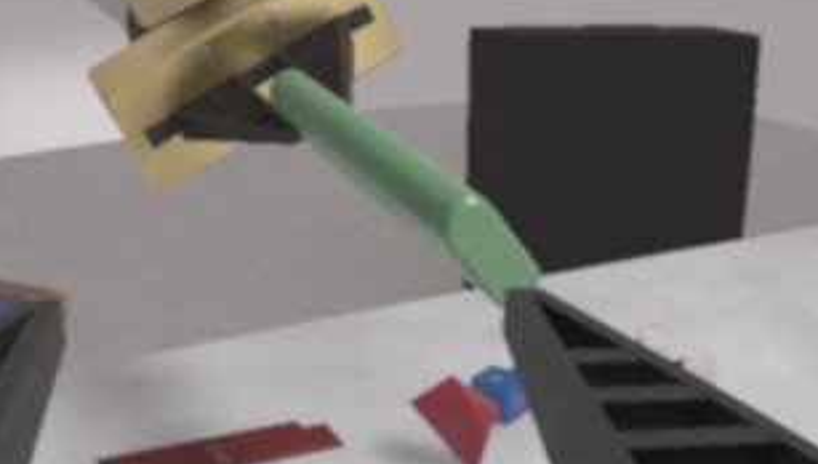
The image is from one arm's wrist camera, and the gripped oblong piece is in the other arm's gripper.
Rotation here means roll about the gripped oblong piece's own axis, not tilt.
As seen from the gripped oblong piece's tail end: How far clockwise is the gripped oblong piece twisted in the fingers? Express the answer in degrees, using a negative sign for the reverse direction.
13
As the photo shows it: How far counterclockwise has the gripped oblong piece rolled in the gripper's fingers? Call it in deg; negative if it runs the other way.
13
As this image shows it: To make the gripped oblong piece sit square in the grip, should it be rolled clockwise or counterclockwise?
clockwise
